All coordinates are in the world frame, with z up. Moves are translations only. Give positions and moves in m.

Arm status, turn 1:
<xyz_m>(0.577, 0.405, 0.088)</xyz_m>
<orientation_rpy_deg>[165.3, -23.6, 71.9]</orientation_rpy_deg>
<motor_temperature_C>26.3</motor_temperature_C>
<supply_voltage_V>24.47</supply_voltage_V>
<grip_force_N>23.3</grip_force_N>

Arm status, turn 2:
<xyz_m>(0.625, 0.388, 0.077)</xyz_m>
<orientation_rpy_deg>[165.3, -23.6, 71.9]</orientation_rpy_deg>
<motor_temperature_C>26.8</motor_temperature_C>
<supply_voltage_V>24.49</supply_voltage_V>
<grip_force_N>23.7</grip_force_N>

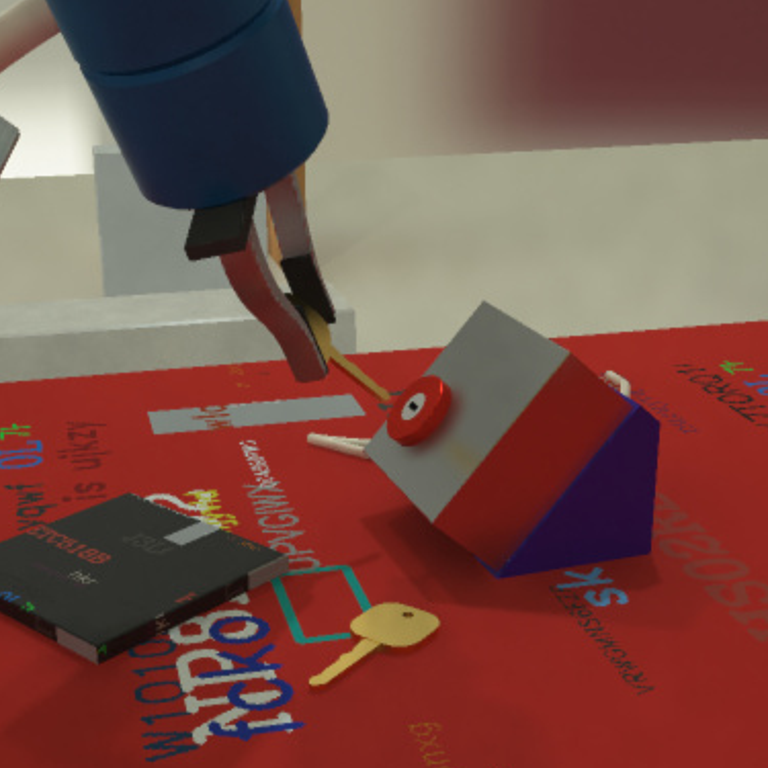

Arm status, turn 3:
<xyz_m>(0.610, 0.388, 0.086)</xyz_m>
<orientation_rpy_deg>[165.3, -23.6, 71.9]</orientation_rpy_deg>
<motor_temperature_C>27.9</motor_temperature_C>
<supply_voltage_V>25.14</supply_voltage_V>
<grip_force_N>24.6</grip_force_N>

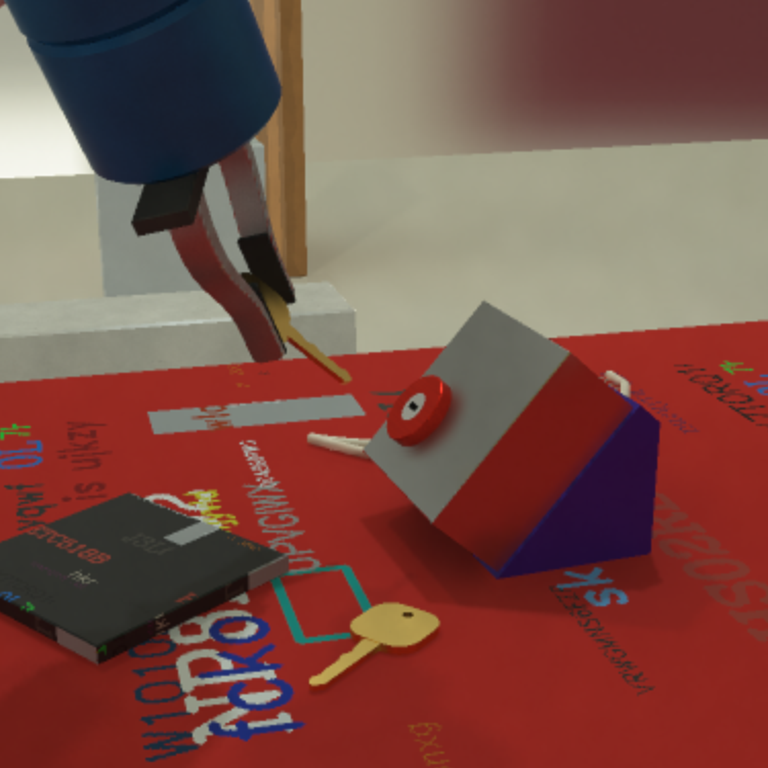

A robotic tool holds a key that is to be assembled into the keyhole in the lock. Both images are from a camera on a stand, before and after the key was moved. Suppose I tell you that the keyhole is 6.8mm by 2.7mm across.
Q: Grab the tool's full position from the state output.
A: (0.610, 0.388, 0.086)
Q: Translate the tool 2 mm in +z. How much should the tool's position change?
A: (0.000, 0.000, 0.002)
